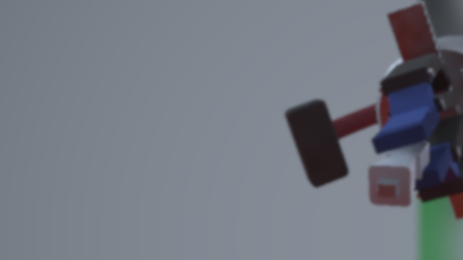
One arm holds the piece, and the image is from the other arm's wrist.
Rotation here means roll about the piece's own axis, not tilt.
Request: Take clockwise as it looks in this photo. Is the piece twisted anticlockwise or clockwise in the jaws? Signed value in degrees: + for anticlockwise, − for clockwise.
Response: -19
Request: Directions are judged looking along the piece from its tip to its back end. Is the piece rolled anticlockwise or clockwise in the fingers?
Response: clockwise
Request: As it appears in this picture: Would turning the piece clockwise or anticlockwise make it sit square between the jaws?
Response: anticlockwise
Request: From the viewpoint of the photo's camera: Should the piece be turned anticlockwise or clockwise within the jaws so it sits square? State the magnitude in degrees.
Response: anticlockwise, 19°
